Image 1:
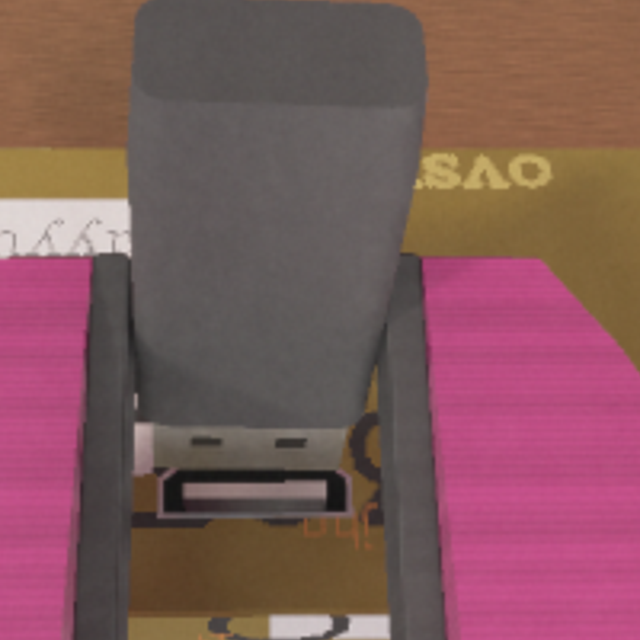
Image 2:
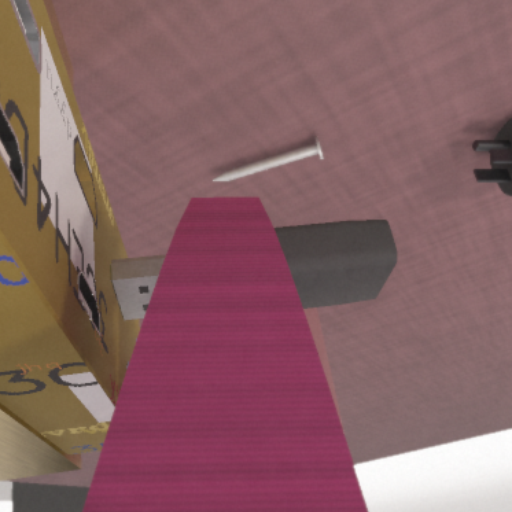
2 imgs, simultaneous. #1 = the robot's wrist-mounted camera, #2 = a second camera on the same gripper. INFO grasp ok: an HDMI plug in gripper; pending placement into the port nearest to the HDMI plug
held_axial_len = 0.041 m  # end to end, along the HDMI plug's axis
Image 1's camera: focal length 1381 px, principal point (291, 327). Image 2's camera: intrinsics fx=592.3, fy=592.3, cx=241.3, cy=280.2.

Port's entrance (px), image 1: (255, 485)
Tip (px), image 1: (246, 444)
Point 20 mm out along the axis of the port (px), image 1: (257, 345)
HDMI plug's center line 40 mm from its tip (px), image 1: (278, 70)
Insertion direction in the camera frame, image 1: [-0.03, 0.56, 0.83]
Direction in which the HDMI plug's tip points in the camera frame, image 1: [-0.07, 0.56, 0.82]
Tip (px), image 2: (116, 288)
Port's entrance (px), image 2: (89, 301)
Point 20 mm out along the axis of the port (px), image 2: (220, 285)
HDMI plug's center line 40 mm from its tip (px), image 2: (370, 261)
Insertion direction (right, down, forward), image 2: [-0.99, 0.12, -0.07]
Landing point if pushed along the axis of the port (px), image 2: (88, 291)
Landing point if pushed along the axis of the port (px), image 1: (246, 470)
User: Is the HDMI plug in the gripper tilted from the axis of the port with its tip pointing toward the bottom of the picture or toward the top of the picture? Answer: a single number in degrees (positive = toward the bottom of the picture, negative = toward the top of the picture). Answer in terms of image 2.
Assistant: -1
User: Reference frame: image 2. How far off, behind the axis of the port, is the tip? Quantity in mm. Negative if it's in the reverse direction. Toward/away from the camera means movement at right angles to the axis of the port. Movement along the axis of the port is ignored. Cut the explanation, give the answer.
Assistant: 0.0
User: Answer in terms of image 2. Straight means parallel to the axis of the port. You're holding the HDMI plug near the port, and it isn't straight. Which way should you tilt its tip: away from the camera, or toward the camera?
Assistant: away
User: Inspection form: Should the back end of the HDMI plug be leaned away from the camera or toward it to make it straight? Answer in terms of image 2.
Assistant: The back end should be leaned 2° toward the camera.
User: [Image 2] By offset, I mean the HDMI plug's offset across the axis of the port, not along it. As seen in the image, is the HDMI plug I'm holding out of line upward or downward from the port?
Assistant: upward
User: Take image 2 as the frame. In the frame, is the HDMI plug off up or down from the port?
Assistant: up
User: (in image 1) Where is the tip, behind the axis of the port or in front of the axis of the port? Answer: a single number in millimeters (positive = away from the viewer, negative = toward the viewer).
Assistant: 1.3
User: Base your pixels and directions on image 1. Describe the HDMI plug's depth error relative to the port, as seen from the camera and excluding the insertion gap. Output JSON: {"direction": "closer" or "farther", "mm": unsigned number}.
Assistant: {"direction": "farther", "mm": 1.3}
